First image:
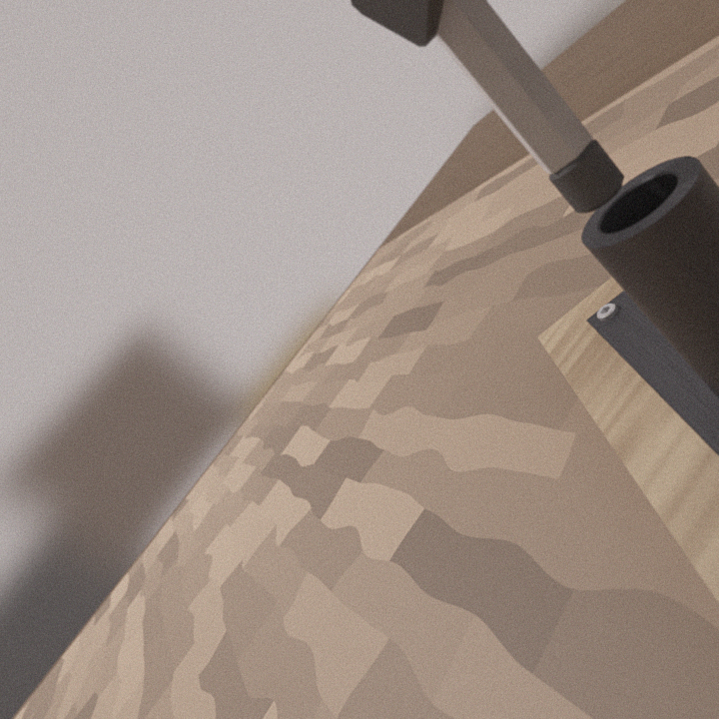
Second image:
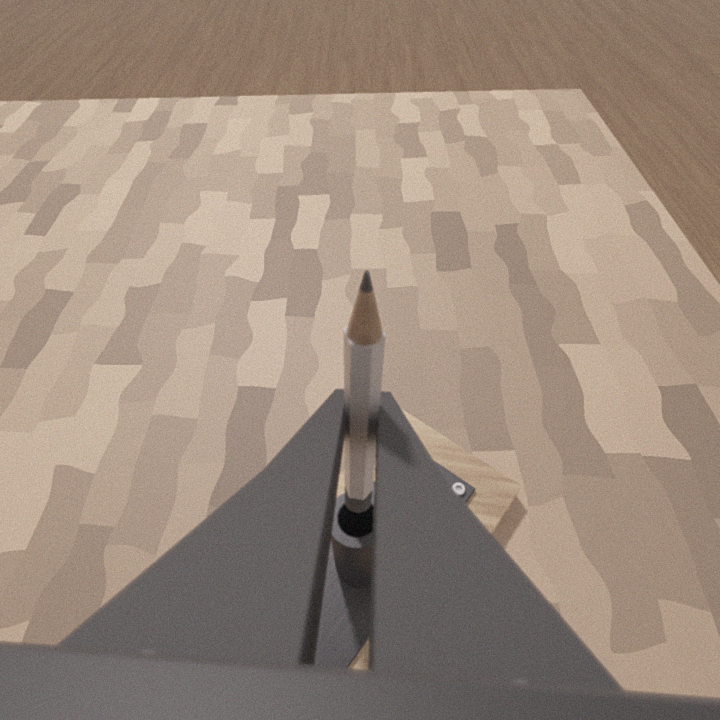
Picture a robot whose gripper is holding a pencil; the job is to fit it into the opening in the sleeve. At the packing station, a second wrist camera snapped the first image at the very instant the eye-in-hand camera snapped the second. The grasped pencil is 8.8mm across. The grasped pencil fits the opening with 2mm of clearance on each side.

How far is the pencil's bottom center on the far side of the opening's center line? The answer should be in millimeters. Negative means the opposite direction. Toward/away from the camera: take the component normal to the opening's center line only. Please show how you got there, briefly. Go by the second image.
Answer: The second image: bottom at (358, 500), opening at (357, 517)
The first image: bottom at (602, 198), opening at (635, 202)
Let g be the gap along the axis, d the offset away from the second image's camera, and s the offset to the right in the second image
s ≈ 0.5 mm
In the second image it looks 5.1 mm out along the axis: 0.38 g + 0.92 d = 5.1
In the first image it looks 4.0 mm out along the axis: 0.92 g + 0.23 d + 0.33 s = 4.0
Solving: g = 3.1 mm, d = 4.3 mm
Answer: 4.3

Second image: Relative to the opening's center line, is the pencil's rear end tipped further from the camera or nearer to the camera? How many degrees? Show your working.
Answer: If it were straight, the pencil would be seen about 24° from end-on
It's seen about 25° from end-on
Its rear end leans 25 - 24 = 1° further from the camera, so its bottom points nearer to the camera
Answer: 1° further

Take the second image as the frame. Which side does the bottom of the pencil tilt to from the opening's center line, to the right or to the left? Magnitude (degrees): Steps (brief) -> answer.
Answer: Bottom at (358, 500)
50 mm back along its center line: (361, 411)
If it were straight, that would be at (353, 413)
The difference has a component of 7.9 px to the right
At about 4.05 px/mm, that's 7.9 / 4.05 = 2.0 mm
Its rear end leans asin(2.0 / 50) = 2° that way, so its bottom points to the left
Answer: 2° left
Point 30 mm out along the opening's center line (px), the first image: (516, 55)
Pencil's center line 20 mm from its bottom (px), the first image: (527, 104)
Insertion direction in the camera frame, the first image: [0.73, 0.63, 0.27]
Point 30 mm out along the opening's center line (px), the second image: (355, 473)
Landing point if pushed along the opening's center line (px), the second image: (358, 504)
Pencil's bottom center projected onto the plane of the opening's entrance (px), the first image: (613, 211)
